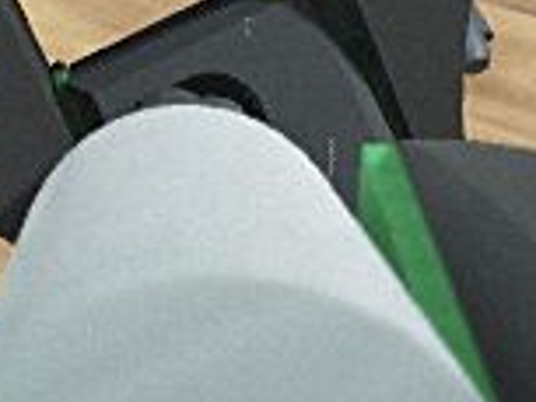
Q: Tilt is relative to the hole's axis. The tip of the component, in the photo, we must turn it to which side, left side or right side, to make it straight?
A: left
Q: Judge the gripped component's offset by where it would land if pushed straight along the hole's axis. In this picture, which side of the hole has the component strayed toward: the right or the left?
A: It has strayed toward the left.
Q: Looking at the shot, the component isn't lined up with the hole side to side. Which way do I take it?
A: Right
